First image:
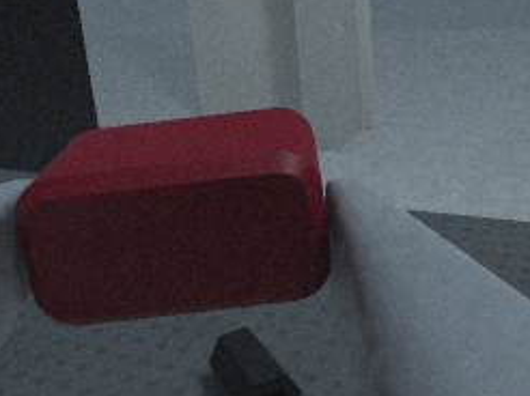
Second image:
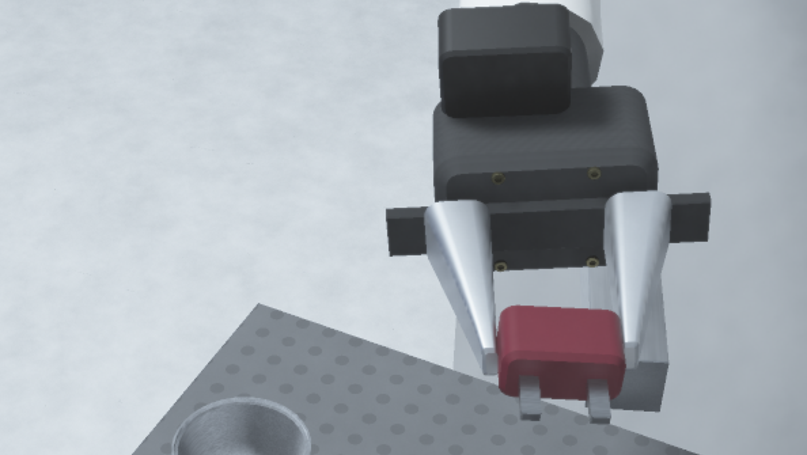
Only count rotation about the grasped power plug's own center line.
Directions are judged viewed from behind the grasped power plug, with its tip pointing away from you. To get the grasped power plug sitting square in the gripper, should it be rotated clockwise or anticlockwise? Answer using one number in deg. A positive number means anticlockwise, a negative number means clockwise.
-7
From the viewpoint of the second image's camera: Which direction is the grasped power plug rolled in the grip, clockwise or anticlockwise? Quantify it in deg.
7° clockwise
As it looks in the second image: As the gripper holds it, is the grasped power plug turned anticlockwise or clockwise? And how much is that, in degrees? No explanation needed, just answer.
7° clockwise
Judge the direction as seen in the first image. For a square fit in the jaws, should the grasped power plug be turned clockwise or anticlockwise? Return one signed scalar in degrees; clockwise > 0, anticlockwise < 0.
7
